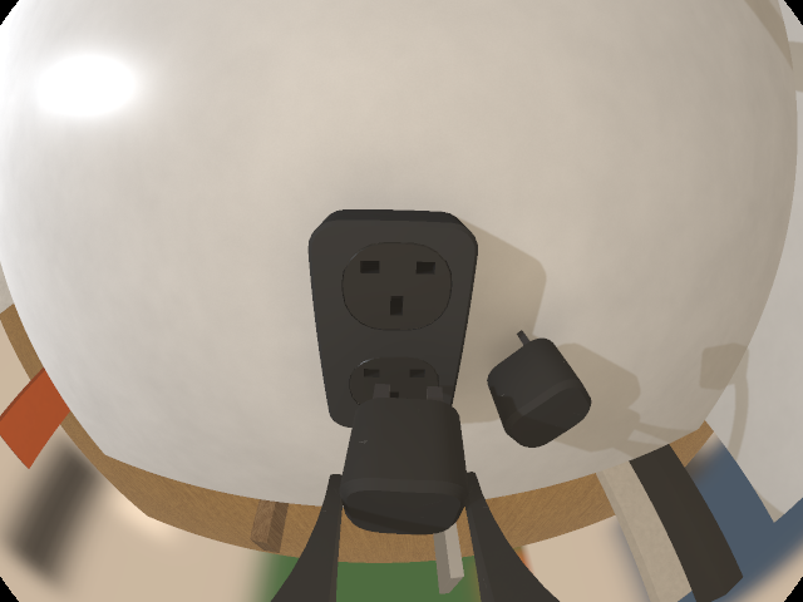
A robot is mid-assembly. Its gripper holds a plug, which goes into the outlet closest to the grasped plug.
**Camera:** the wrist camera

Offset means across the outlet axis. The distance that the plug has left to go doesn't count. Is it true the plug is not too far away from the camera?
Yes
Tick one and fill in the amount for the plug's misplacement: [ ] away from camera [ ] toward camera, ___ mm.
Toward camera, 5.7 mm
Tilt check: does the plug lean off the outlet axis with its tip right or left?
right
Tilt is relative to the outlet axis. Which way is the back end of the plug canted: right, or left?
It's canted left.
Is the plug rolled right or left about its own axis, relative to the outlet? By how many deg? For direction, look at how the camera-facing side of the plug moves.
0°
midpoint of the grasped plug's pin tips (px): (407, 403)
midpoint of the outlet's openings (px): (394, 387)
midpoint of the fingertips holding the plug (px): (403, 479)
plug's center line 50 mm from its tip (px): (403, 504)
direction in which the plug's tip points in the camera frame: [0.04, -0.45, 0.89]
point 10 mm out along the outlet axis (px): (394, 401)
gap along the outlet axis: 16.6 mm
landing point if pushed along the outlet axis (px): (405, 378)
